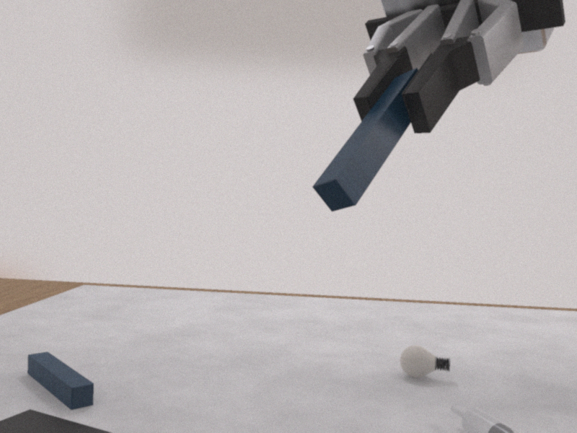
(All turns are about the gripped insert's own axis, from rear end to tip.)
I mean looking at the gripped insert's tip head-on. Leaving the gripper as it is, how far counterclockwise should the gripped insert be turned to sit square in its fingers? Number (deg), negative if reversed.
-18
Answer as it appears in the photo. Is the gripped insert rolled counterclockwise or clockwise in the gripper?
counterclockwise
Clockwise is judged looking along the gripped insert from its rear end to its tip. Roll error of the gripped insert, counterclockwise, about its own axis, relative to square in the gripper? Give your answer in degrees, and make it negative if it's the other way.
-18
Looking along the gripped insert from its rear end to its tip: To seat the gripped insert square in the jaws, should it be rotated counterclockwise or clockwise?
counterclockwise
